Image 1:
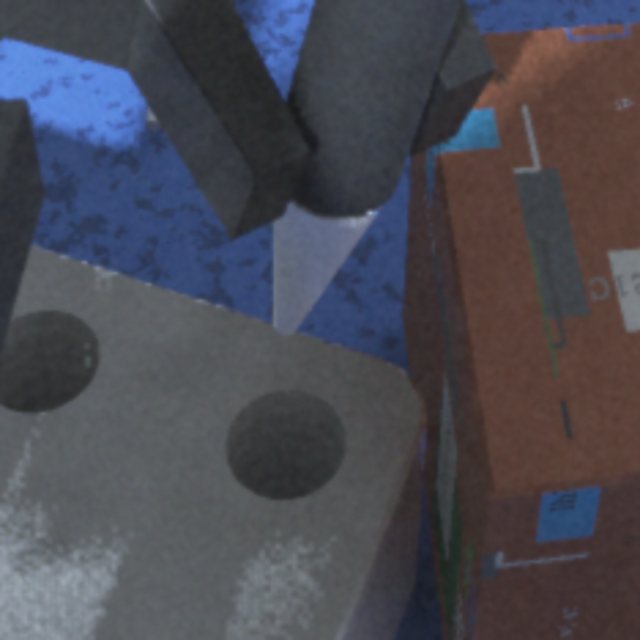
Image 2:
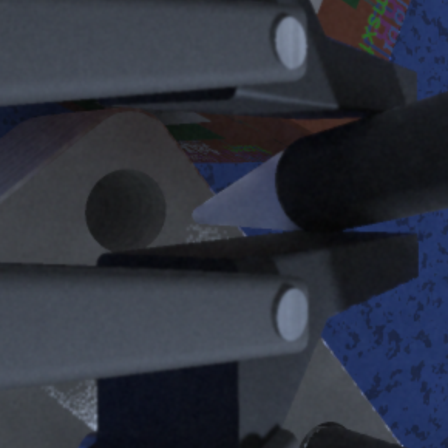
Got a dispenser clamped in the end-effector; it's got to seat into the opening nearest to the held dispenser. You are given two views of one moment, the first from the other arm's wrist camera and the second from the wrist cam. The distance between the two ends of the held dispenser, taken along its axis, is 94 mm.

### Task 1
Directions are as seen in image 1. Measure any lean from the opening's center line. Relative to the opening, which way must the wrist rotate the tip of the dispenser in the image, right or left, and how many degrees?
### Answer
Right, 11 degrees
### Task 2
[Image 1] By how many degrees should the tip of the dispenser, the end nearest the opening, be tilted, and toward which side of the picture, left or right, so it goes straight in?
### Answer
11° to the right
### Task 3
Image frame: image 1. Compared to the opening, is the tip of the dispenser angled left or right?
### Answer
Left.
